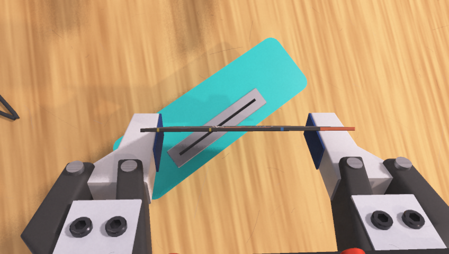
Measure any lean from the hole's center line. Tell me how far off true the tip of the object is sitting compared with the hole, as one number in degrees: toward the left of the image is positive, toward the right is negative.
-6°

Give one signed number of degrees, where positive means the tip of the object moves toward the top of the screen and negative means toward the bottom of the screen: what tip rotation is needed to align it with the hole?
-10

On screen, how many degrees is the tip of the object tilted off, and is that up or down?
10°, up

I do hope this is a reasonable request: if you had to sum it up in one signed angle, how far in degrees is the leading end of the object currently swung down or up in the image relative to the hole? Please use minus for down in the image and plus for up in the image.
+10°

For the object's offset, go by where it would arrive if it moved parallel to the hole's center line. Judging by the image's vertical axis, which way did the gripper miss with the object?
Down

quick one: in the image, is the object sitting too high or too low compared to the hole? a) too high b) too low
b

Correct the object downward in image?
No

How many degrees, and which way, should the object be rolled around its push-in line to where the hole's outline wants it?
36° counterclockwise.

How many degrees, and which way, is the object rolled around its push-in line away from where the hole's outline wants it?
36° clockwise.

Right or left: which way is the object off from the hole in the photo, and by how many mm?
Right, 2.1 mm
